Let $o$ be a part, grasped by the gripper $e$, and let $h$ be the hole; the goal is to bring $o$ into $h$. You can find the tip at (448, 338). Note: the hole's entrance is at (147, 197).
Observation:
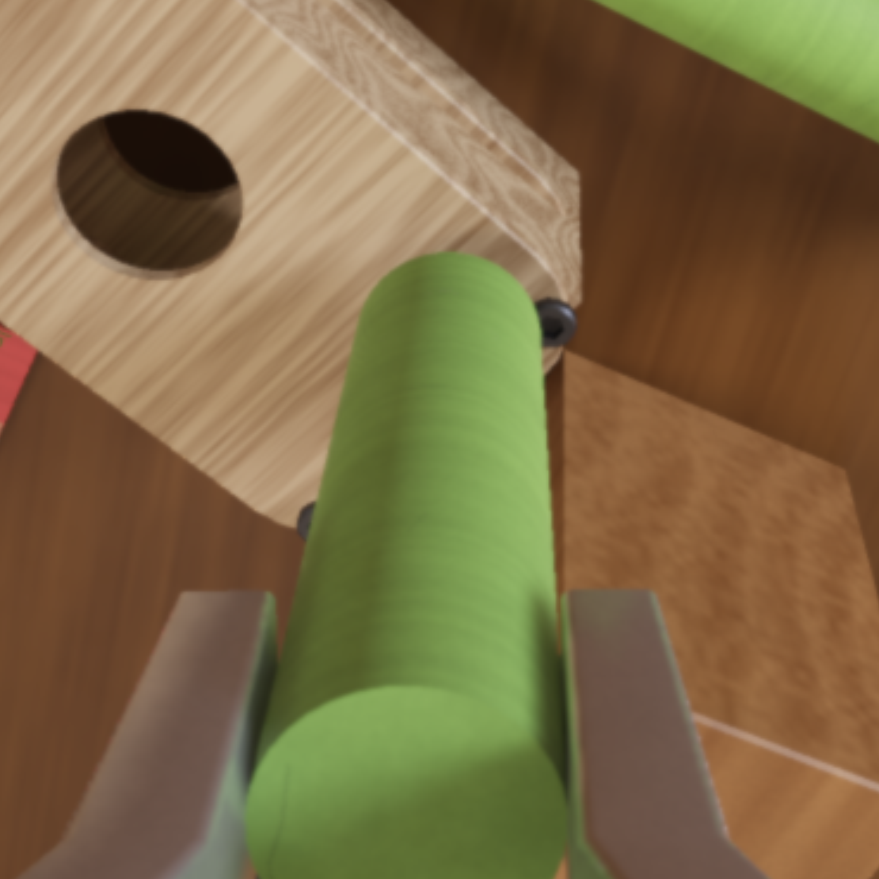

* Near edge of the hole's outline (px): (168, 113)
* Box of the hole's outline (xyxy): [51, 109, 243, 279]
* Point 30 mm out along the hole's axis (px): (82, 324)
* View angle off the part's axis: 22°
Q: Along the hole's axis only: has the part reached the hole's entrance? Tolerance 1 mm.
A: No
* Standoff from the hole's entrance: 0.0101 m
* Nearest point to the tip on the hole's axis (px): (127, 235)
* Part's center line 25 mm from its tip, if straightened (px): (433, 462)
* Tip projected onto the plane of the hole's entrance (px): (453, 296)
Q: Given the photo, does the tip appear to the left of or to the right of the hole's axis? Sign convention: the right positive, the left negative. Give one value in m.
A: 0.0394
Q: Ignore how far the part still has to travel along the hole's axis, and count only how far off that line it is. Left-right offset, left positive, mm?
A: -39.4 mm
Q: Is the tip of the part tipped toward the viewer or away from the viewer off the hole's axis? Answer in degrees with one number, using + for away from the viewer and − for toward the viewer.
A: 10
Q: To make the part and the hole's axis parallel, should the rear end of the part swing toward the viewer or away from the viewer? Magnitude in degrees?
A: 10° away
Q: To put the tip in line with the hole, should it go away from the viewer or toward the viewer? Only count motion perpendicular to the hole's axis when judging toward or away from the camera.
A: Toward
